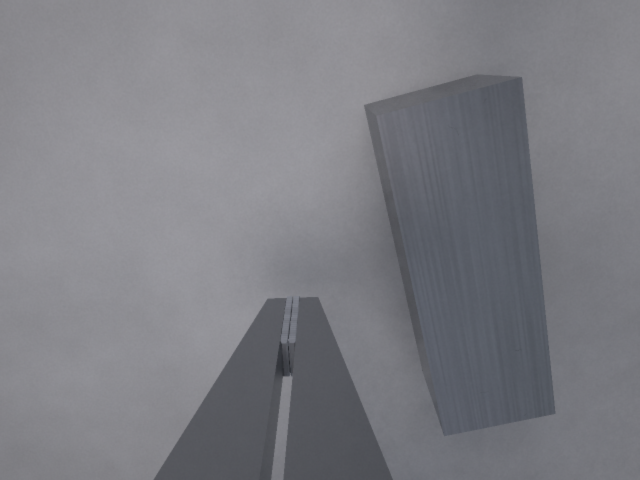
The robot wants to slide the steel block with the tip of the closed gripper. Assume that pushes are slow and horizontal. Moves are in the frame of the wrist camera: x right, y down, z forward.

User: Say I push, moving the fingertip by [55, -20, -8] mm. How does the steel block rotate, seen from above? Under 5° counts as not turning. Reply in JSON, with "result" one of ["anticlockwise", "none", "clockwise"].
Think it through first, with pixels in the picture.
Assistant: The push goes from [294, 311] to [487, 244].
In the picture, it goes mostly right.
The center of mass is at [460, 260]. Projected to the push's height, it's at [467, 270].
The push's line passes above the center of mass.
Pushing right, above the center of mass, turns it clockwise.
Answer: {"result": "clockwise"}
